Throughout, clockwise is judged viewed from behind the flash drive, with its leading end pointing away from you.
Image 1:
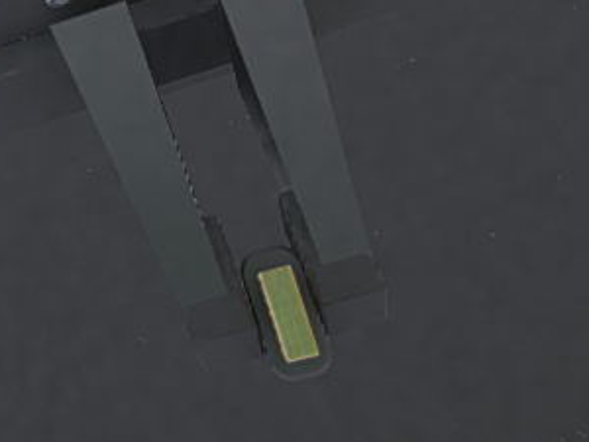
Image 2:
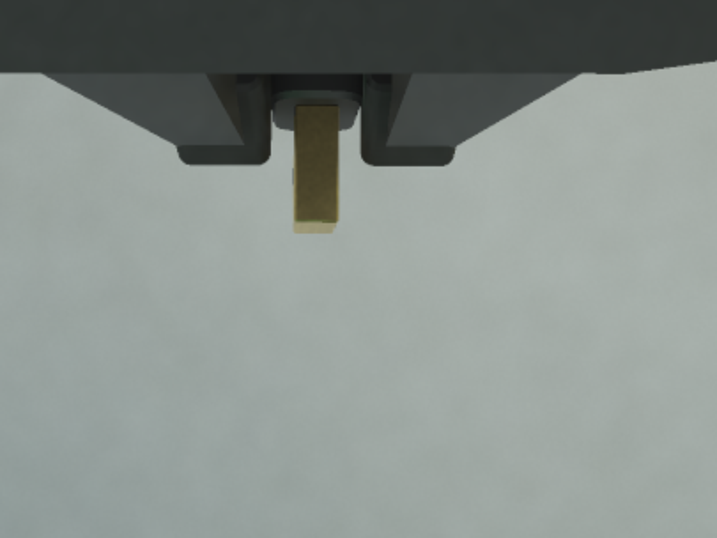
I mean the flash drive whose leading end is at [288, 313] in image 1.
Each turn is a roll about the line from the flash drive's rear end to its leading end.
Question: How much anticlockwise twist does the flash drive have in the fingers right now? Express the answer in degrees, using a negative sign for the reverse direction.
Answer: 2

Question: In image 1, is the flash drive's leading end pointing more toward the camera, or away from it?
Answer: Toward
